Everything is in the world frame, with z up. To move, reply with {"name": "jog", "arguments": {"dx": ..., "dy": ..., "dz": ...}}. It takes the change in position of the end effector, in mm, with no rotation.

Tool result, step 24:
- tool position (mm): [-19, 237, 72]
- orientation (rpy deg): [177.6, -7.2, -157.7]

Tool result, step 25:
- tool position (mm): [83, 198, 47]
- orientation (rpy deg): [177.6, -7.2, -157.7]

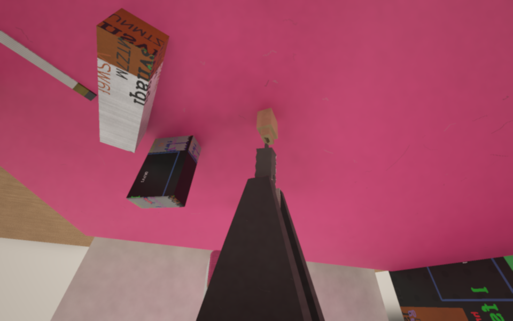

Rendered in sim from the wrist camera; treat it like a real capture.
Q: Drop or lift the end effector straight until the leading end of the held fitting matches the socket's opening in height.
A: {"name": "jog", "arguments": {"dx": 0, "dy": 0, "dz": -4}}
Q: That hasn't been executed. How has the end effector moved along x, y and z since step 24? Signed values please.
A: [102, -39, -25]
